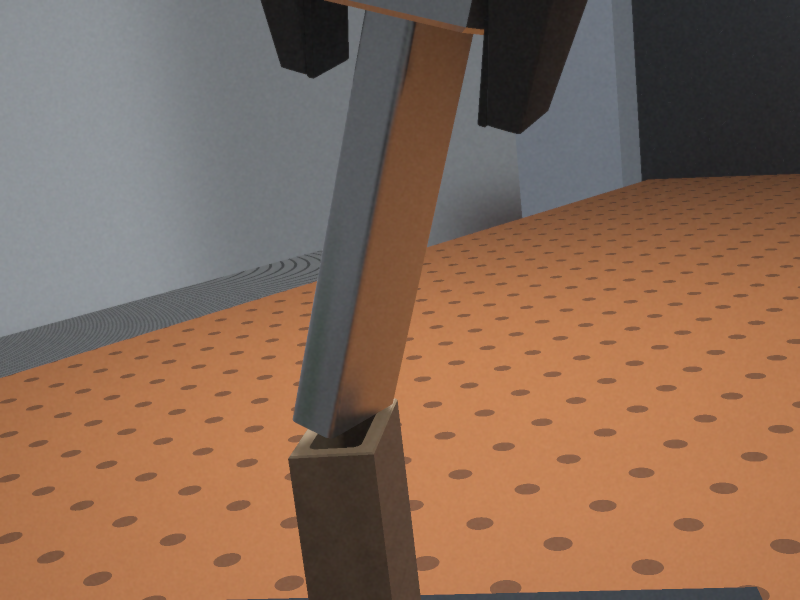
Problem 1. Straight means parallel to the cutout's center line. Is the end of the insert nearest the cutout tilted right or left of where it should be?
left

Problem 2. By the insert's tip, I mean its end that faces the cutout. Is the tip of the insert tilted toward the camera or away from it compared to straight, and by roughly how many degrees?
Away from the camera, 10°

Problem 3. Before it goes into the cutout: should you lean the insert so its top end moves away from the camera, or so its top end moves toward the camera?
away

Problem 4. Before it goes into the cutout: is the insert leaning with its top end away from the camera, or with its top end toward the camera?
toward

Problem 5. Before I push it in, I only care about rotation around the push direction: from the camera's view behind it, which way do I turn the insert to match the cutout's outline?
Counterclockwise

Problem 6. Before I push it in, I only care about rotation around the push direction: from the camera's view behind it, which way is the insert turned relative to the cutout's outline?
Clockwise
